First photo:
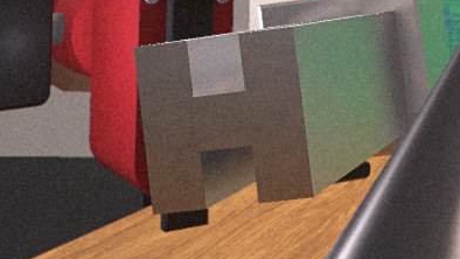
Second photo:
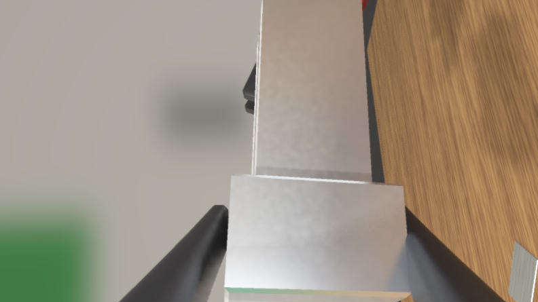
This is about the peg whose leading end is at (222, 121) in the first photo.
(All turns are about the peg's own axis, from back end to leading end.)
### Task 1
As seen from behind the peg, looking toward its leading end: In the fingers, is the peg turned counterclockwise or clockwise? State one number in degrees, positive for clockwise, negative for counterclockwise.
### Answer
9

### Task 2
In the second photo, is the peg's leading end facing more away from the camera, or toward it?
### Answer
Away

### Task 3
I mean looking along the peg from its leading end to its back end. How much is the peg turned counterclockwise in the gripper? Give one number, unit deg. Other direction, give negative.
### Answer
9

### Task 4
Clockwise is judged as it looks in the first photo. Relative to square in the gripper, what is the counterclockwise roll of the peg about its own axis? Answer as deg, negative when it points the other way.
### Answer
9
